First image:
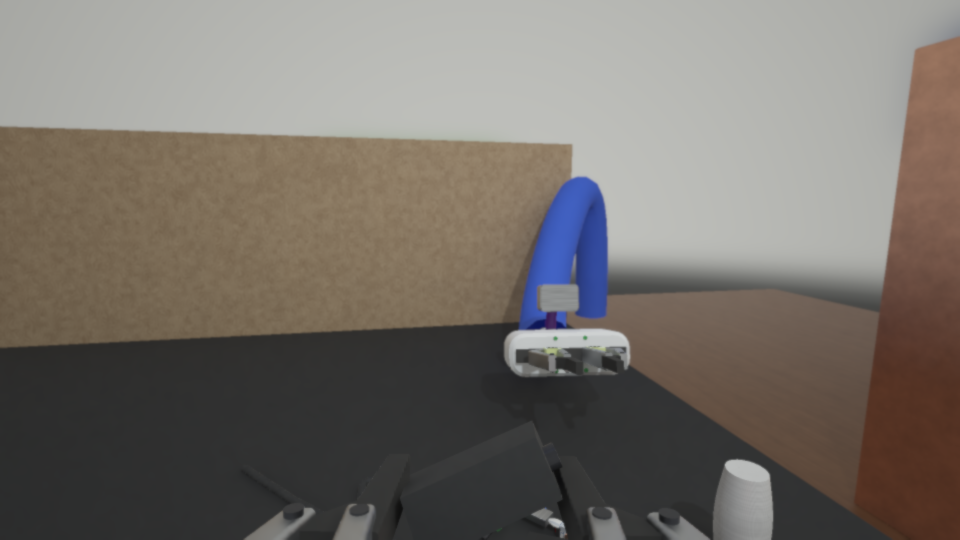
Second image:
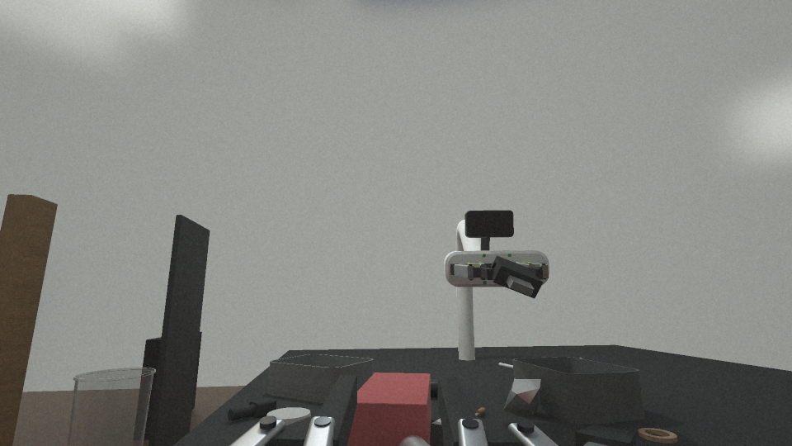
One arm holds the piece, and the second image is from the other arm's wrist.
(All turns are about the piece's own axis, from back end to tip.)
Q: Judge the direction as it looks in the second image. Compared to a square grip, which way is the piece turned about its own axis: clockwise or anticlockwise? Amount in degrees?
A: clockwise, 23.3°

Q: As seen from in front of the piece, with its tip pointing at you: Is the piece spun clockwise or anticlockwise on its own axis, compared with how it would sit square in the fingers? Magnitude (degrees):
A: clockwise, 23.3°
